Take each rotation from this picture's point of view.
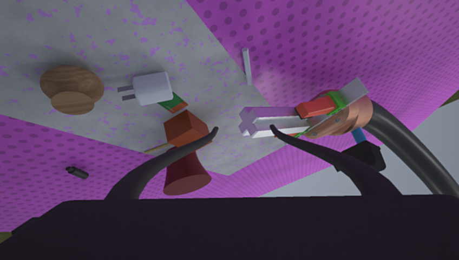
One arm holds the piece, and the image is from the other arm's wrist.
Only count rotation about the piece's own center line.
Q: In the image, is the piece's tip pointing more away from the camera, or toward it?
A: toward

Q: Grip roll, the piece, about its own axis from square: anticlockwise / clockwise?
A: anticlockwise
